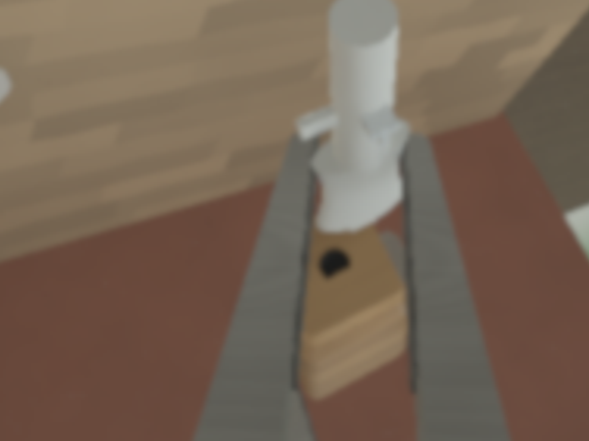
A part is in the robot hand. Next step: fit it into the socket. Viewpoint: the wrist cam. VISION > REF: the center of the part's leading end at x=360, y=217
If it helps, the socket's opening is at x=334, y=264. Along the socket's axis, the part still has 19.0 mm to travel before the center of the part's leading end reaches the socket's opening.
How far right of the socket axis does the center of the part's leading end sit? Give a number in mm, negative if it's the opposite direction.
4.4
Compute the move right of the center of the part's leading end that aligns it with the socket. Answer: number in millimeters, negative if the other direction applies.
-4.4
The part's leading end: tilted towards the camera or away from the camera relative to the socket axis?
away
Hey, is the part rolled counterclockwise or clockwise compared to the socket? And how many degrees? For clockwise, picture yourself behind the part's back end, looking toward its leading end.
1° clockwise
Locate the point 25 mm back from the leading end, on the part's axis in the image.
x=361, y=144
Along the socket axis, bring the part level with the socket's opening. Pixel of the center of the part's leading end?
x=360, y=265
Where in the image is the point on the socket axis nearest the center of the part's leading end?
x=332, y=216
